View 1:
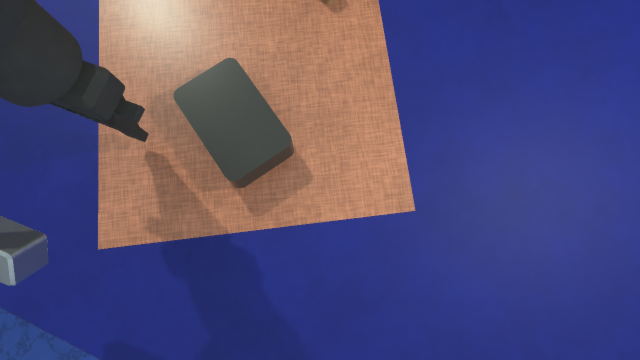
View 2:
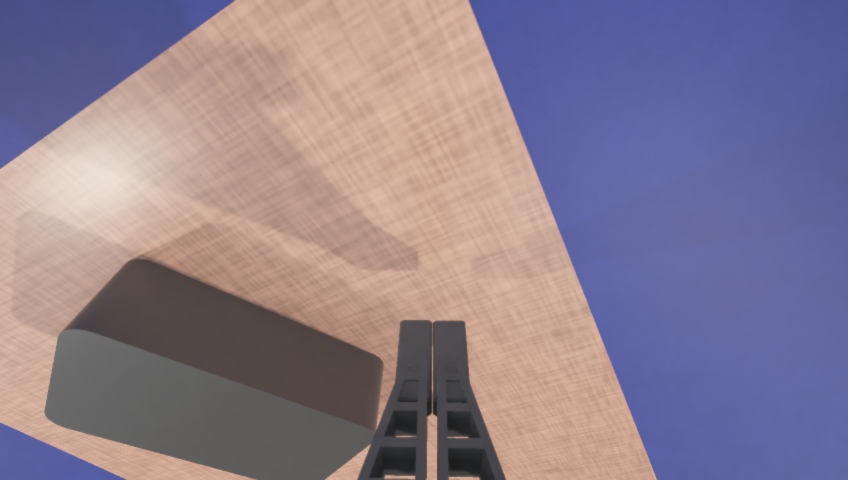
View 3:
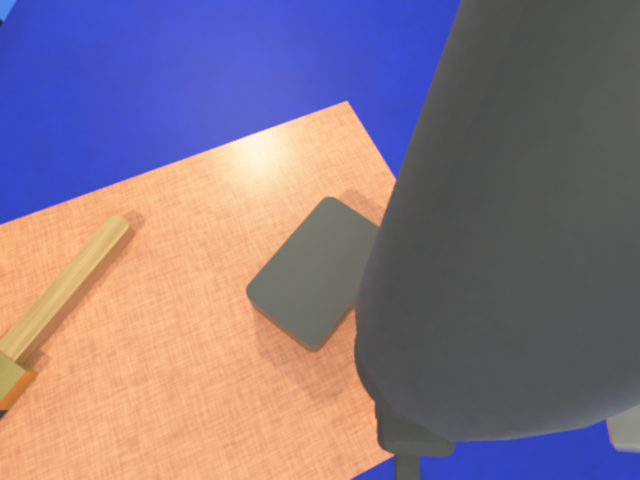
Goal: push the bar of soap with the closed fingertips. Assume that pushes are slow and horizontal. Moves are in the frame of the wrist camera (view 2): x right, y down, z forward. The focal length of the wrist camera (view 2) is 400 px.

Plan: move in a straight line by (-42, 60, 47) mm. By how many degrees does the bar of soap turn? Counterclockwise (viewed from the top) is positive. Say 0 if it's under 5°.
-42

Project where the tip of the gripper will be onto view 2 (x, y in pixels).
(325, 451)

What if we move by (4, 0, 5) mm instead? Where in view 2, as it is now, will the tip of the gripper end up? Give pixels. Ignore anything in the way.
(447, 324)

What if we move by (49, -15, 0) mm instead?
(606, 276)

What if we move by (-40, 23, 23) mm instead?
(313, 380)
